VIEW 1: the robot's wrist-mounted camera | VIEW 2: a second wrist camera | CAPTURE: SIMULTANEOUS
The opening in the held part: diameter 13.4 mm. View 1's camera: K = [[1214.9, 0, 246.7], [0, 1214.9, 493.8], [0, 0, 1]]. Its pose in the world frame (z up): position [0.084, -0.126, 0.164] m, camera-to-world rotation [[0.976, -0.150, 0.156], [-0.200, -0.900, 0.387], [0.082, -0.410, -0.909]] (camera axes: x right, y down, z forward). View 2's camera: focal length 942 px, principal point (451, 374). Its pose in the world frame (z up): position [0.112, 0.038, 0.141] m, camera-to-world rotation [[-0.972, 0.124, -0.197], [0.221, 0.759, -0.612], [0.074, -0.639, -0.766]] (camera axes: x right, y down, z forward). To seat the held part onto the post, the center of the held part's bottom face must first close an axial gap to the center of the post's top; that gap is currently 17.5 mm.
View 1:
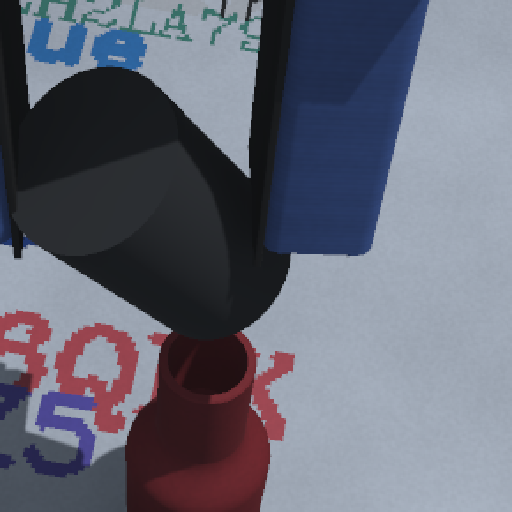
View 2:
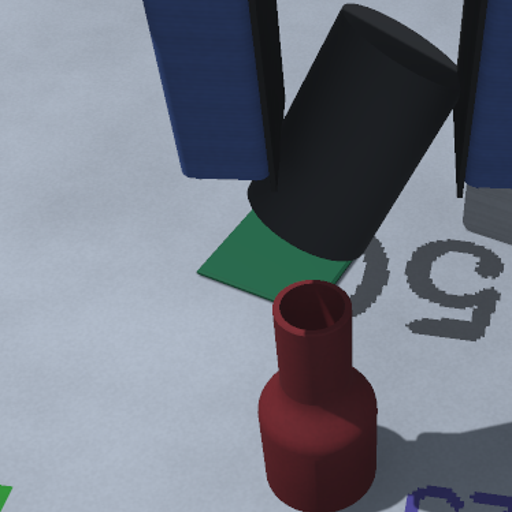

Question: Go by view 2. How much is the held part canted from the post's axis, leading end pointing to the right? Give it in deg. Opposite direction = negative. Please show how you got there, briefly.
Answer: Leading end at (306, 220)
20 mm back along its center line: (381, 89)
If it were straight, that would be at (298, 86)
The difference has a component of 84.1 px to the right
At about 8.65 px/mm, that's 84.1 / 8.65 = 9.7 mm
Its upper end leans asin(9.7 / 20) = 29° that way, so its leading end points to the left
So: -29
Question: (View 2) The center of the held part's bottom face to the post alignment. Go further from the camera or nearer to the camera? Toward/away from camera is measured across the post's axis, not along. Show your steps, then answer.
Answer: View 2: leading end at (306, 220), post at (312, 306)
View 1: leading end at (216, 262), post at (207, 359)
Let g be the gap along the axis, d the offset away from view 2's camera, and s the offset to the right in view 2
s ≈ -0.1 mm
In view 2 it looks 11.1 mm out along the axis: 0.69 g + 0.72 d = 11.1
In view 1 it looks 10.1 mm out along the axis: 0.51 g - 0.84 d - 0.16 s = 10.1
Solving: g = 17.5 mm, d = -1.4 mm
So: Further
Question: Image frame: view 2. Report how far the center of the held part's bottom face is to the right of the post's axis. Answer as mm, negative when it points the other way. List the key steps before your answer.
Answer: Leading end at (306, 220), post at (312, 306)
Gap along the axis ≈ 17.5 mm
Pushed straight on, it lands at (312, 313)
Its miss has a component of 0.7 px to the left
Scale that way ≈ 7.02 px/mm
Offset = 0.7 / 7.02 = 0.1 mm
So: -0.1
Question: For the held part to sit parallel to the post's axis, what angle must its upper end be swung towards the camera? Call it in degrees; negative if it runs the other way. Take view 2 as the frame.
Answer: 12
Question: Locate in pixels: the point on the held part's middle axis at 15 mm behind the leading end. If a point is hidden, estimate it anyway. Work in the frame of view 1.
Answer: (149, 208)
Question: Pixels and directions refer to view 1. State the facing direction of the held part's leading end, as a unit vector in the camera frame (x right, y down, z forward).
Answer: [0.39, 0.16, 0.91]
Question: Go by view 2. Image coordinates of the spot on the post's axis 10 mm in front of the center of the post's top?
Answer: (309, 255)
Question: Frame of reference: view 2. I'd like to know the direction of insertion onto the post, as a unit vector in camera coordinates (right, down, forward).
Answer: [-0.07, 0.64, 0.77]
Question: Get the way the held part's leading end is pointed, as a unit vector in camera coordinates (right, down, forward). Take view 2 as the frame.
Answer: [-0.52, 0.71, 0.48]
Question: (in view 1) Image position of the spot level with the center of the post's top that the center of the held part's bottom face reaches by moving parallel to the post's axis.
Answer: (207, 349)
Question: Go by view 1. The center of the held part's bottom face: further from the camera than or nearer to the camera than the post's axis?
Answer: Further
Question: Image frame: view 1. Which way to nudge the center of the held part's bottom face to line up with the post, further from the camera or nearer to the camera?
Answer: Nearer
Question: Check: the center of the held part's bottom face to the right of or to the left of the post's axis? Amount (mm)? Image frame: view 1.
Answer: 0.2 mm left
